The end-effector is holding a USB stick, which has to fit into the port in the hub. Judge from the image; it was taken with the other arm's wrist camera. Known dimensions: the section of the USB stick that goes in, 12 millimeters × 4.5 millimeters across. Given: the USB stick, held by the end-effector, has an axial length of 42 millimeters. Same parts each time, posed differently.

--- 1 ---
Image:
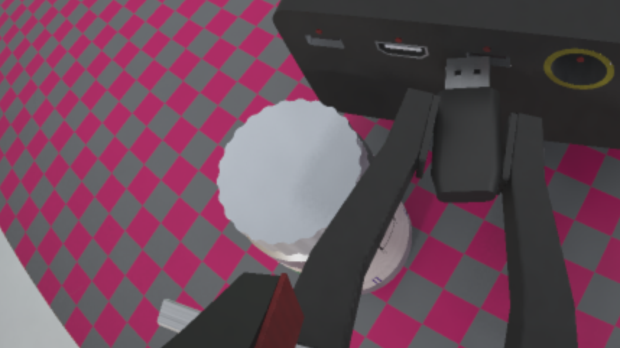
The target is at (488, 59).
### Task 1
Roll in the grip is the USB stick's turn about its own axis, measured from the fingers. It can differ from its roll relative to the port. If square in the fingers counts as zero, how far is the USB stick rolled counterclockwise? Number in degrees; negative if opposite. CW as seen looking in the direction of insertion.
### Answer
17

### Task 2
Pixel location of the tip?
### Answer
(468, 62)

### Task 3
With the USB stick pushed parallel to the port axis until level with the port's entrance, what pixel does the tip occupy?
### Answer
(469, 57)

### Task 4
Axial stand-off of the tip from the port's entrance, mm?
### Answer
1.5 mm

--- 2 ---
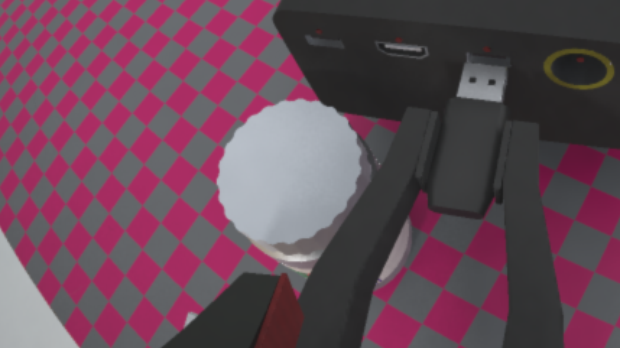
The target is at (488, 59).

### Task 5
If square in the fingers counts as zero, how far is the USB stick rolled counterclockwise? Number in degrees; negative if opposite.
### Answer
0

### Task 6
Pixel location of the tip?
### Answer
(486, 68)

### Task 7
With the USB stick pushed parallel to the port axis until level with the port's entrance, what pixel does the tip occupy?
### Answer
(488, 59)

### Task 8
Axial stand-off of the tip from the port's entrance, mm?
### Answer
3.0 mm

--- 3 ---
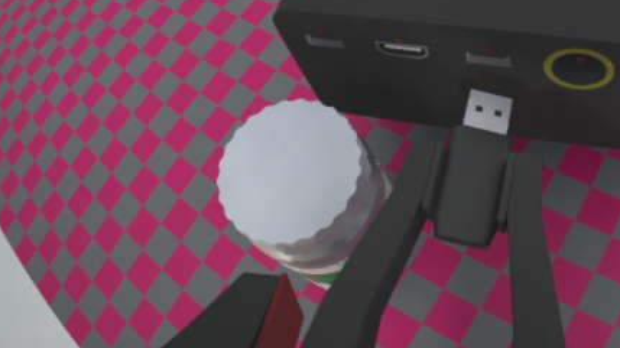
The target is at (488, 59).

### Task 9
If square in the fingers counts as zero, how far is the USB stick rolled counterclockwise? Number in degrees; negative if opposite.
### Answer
-14

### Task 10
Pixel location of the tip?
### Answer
(490, 97)

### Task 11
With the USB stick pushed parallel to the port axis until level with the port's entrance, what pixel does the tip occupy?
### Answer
(495, 71)

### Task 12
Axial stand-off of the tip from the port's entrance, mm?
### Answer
8.7 mm

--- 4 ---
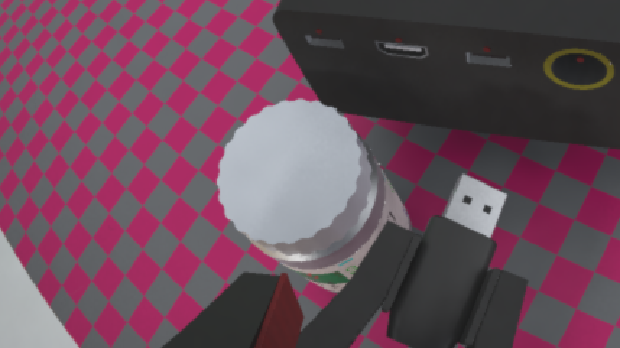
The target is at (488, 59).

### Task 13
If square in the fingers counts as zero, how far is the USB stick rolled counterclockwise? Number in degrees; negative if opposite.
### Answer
-7

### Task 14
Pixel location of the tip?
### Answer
(483, 185)

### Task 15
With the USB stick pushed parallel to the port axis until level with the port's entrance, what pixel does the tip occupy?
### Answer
(507, 58)

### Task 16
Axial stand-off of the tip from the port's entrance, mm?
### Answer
37.9 mm

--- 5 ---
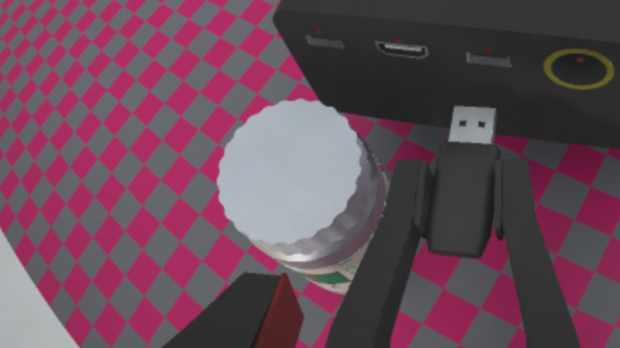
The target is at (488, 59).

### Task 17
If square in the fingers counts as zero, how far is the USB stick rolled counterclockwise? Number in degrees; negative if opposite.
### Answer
0

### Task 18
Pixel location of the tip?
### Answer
(475, 110)

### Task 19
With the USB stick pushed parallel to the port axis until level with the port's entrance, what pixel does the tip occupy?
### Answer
(482, 77)

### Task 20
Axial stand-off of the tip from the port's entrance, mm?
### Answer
11.2 mm

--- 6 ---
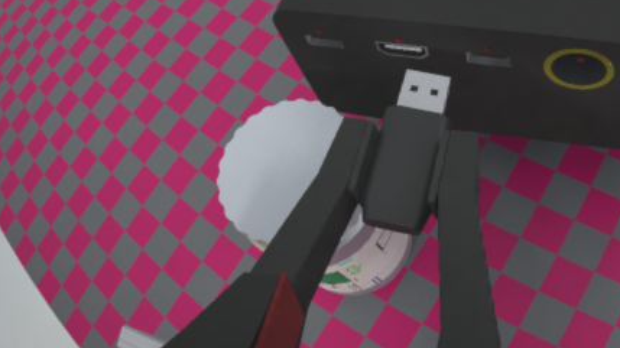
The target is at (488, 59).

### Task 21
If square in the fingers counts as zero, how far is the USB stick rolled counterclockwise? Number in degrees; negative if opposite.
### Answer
-9

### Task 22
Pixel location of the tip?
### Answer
(428, 77)

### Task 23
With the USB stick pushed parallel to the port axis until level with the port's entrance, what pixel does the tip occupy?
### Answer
(438, 43)

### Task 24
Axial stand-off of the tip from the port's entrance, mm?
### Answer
11.3 mm

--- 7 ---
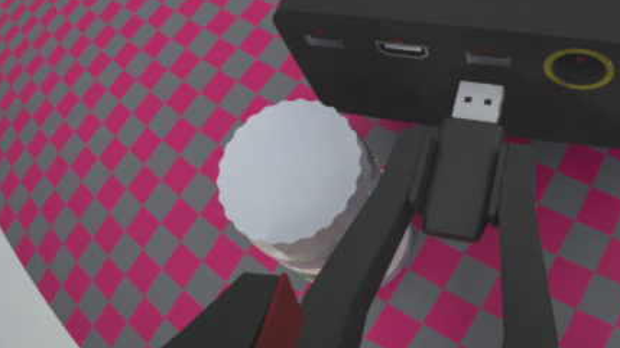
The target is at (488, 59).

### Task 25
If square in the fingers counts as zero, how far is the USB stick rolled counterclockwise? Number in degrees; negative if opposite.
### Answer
0

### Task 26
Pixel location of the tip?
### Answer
(482, 87)

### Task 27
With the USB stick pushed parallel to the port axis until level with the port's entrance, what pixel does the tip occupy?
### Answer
(488, 59)

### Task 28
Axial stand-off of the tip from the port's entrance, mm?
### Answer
9.2 mm

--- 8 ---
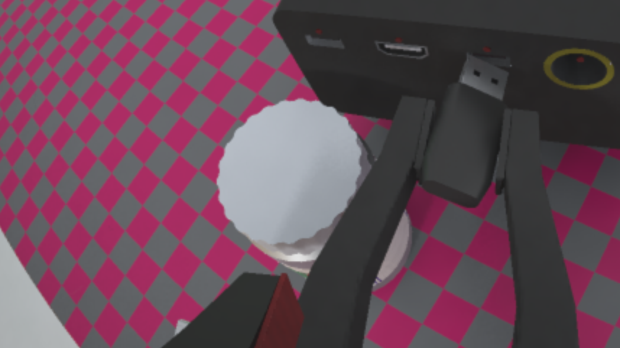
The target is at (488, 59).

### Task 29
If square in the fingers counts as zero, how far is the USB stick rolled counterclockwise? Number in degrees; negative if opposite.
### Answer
-21

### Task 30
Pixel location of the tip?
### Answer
(486, 68)

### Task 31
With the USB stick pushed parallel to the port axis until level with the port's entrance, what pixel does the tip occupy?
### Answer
(488, 59)

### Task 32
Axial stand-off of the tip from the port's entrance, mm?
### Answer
2.9 mm
